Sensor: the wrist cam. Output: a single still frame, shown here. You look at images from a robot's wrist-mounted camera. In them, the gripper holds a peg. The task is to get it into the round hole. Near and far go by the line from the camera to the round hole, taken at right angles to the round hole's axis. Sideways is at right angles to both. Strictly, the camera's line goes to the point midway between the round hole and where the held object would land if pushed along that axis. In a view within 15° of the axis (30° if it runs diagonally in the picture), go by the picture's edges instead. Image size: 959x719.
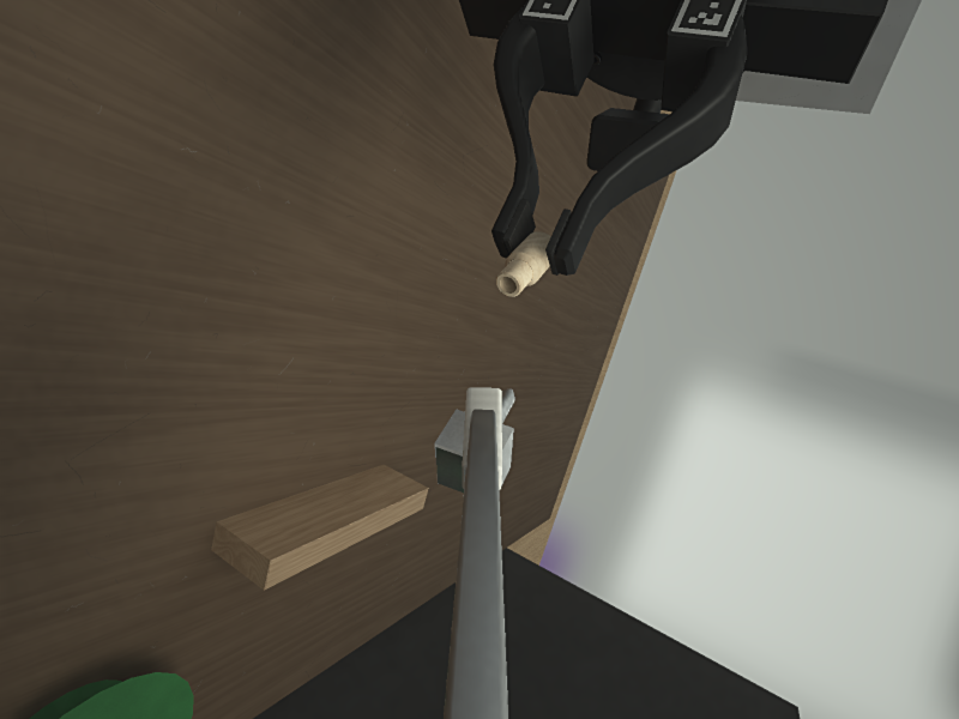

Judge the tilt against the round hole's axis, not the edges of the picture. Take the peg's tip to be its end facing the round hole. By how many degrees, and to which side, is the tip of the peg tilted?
5° to the left
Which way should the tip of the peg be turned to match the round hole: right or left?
Right
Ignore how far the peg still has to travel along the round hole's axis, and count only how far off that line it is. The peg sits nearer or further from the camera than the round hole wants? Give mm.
Further, 23.1 mm.
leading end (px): [510, 390]
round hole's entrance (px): [508, 285]
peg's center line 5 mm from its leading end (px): [504, 401]
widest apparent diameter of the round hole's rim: 19 px
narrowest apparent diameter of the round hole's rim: 14 px
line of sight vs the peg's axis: 47°
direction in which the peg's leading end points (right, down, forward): [0.40, -0.60, 0.69]
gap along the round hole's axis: 9.5 mm
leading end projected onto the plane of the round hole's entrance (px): [524, 370]
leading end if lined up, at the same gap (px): [492, 302]
